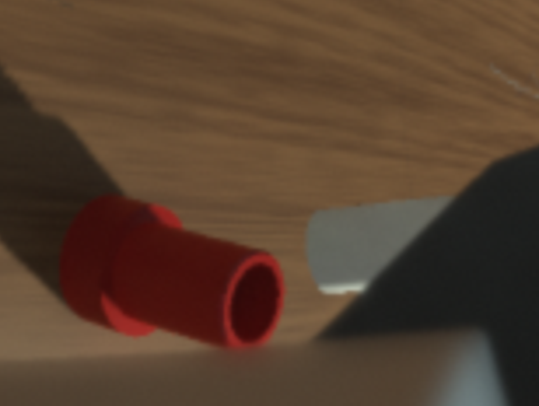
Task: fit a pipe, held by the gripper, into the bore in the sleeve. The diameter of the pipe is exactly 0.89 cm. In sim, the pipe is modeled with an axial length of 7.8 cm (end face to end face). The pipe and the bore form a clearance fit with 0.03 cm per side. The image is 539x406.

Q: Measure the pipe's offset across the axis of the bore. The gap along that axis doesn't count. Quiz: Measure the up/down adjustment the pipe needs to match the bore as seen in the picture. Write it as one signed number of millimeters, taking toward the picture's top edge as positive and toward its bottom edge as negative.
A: -7.6 mm
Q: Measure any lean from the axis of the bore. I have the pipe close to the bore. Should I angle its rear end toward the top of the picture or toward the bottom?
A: Bottom
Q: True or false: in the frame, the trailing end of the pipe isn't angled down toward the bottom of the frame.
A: True
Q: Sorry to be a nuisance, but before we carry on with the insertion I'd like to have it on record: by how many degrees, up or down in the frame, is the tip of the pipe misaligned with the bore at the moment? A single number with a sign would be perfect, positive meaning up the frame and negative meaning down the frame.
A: -17°
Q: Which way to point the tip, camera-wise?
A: Away from the camera.
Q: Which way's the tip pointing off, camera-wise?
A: Toward the camera.
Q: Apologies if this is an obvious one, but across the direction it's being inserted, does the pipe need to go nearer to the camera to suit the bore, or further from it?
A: further
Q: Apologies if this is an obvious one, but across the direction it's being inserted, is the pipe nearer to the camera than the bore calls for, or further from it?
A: nearer
